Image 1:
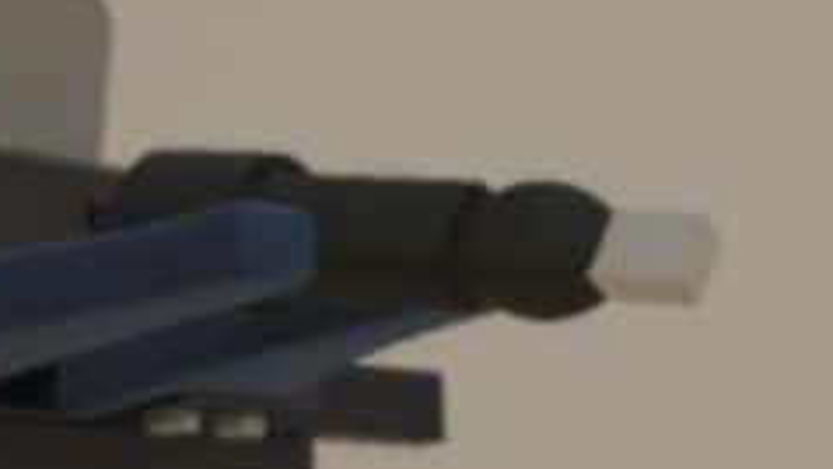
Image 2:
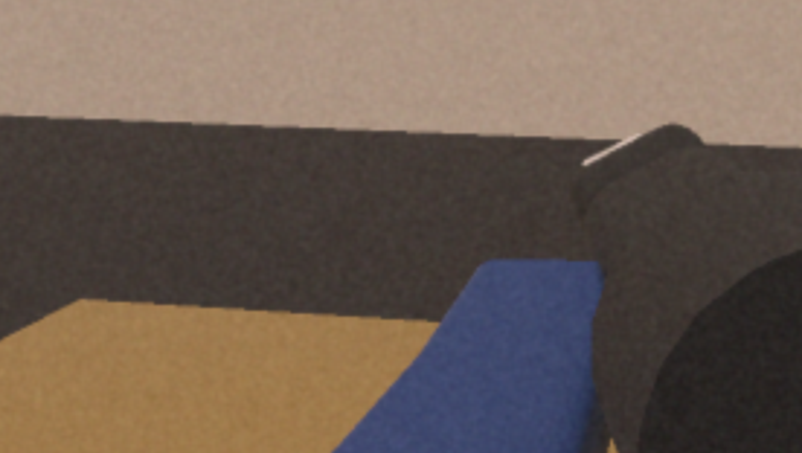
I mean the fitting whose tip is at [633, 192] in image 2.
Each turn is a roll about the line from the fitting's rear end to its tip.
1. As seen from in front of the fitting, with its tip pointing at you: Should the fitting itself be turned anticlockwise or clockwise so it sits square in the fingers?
anticlockwise
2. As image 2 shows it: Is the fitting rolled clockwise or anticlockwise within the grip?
anticlockwise
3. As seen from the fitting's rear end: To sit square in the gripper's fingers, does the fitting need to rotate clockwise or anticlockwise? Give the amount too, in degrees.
clockwise, 27 deg
